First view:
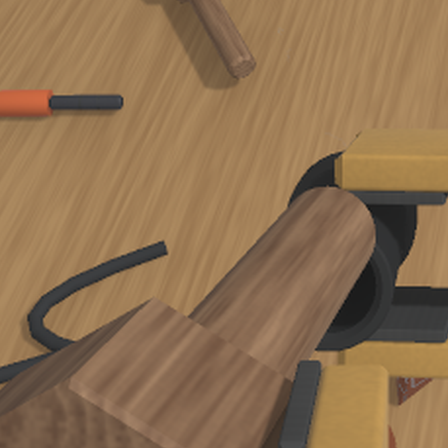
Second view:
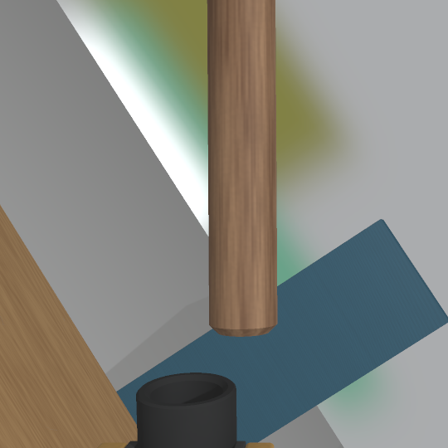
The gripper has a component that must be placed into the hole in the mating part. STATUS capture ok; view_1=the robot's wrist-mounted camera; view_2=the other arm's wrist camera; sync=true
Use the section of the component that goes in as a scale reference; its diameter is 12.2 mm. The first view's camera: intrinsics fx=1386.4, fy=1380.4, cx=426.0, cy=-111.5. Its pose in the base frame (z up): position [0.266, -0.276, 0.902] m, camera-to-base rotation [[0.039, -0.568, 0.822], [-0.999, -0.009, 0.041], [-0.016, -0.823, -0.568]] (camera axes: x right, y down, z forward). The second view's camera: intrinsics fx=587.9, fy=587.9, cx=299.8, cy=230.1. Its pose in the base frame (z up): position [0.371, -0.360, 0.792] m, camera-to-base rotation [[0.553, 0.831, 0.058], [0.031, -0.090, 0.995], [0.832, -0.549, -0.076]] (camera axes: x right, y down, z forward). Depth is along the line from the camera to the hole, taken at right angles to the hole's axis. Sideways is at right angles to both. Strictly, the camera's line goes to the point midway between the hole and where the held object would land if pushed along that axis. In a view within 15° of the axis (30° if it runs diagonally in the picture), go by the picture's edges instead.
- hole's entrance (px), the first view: [327, 287]
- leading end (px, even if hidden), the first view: [330, 230]
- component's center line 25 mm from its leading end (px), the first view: [284, 292]
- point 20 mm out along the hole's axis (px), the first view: [308, 338]
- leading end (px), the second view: [243, 332]
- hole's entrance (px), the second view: [186, 388]
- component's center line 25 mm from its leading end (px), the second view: [242, 192]
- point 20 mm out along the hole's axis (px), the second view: [184, 280]
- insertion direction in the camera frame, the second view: [0.00, 1.00, 0.09]
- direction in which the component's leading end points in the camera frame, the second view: [0.01, 1.00, 0.00]
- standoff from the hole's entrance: 11.0 mm
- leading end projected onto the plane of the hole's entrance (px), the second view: [244, 391]
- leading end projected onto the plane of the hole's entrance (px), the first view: [339, 209]

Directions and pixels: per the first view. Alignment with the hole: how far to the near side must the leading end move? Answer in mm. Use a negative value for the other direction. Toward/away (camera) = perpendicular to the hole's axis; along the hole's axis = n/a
-10.7

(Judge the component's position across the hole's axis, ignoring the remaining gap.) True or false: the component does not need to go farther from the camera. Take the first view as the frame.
False

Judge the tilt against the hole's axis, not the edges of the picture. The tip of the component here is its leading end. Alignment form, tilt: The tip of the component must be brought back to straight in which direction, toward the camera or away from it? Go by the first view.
The tip must be brought back 2° away from the camera.

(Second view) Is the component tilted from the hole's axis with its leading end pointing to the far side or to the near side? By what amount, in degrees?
5 deg to the near side

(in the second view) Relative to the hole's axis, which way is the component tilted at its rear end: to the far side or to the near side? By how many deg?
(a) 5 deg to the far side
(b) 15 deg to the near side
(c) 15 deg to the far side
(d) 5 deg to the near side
a
